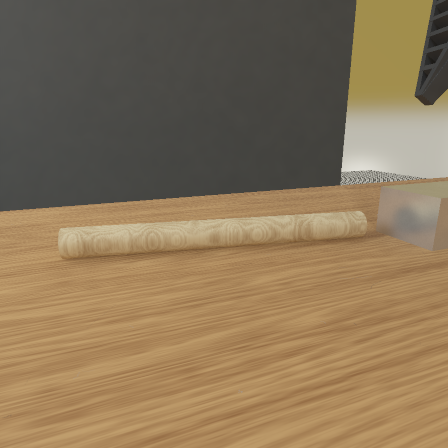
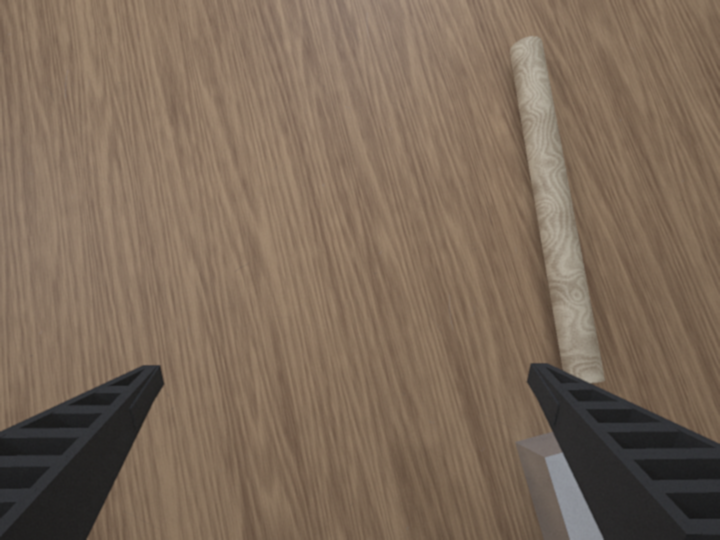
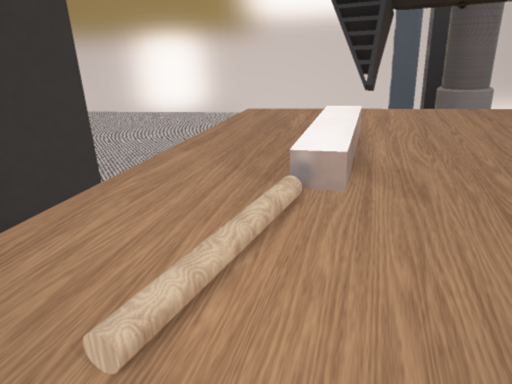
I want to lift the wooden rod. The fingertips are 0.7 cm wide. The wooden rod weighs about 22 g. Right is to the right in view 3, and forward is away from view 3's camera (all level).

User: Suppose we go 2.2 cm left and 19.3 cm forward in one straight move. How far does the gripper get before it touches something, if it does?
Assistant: All the way
